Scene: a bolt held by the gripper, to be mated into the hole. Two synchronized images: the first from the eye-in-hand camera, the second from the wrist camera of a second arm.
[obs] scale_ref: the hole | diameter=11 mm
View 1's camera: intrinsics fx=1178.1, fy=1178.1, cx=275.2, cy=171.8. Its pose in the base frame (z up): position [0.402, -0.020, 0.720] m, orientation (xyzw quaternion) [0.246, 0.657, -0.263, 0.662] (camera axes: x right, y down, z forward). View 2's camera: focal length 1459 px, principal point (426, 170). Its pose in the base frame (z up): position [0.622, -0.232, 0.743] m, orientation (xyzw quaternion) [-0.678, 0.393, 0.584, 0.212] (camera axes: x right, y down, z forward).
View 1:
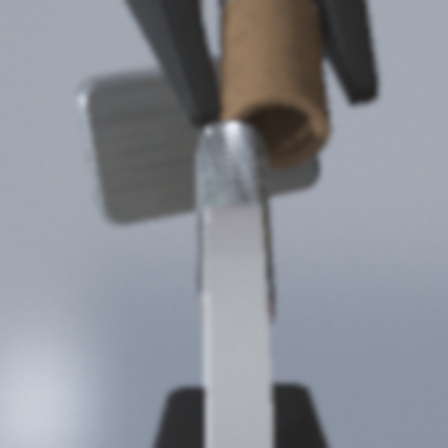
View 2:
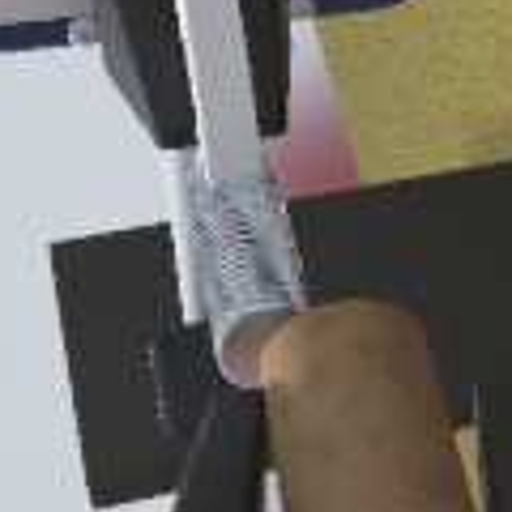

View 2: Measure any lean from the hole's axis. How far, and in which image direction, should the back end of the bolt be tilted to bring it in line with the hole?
2° to the right

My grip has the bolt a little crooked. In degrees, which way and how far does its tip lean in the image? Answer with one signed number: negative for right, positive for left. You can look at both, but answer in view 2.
-2°

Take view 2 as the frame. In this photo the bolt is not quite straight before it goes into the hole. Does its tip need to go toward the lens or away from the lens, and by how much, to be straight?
Away from the lens, 11°

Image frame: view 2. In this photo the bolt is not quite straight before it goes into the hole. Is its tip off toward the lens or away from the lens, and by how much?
Toward the lens, 11°
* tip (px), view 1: (231, 148)
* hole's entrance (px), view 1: (277, 134)
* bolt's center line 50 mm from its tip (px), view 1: (239, 420)
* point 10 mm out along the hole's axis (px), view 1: (282, 186)
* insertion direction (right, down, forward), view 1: [-0.06, -0.75, 0.66]
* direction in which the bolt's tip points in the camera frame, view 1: [-0.05, -0.61, 0.79]
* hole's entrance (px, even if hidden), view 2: (344, 358)
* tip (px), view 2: (268, 350)
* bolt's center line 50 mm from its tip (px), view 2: (219, 118)
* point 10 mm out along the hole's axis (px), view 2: (327, 284)
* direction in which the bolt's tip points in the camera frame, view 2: [0.21, 0.46, -0.86]
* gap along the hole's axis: 2.6 mm
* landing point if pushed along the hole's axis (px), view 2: (271, 370)
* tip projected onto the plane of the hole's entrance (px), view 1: (230, 135)

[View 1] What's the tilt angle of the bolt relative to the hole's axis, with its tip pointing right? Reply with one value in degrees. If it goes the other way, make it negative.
0
